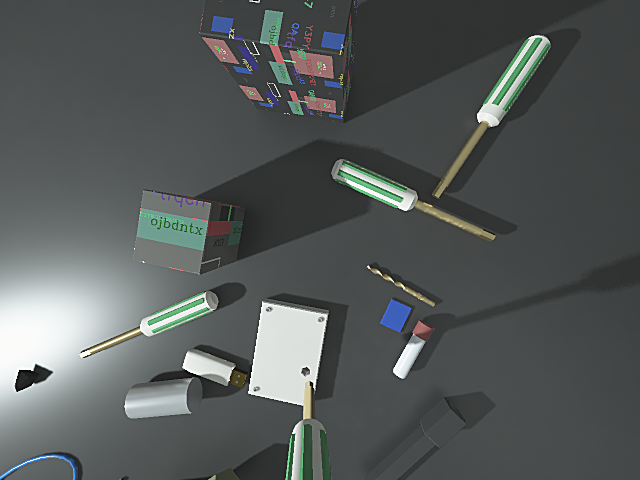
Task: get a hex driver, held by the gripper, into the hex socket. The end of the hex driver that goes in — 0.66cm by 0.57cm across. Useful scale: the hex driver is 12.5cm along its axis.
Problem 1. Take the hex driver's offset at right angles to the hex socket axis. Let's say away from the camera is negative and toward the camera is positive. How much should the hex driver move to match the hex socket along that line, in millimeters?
-7 mm
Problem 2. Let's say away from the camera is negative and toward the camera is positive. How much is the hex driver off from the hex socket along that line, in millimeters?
+7 mm
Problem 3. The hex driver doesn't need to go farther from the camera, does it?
Yes, it does.
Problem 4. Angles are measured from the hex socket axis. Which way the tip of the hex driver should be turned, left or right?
It should be turned to the right.
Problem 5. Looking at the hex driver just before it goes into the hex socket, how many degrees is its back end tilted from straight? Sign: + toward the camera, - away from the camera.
+10.2°
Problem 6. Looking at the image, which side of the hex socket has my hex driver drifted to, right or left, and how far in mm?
Right, 4 mm
